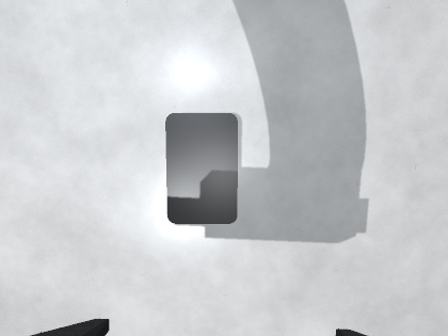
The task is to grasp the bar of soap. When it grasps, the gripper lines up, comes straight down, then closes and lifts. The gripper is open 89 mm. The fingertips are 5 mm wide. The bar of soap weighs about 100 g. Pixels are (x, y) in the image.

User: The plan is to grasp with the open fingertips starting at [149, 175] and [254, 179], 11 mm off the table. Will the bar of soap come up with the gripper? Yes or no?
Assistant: Yes
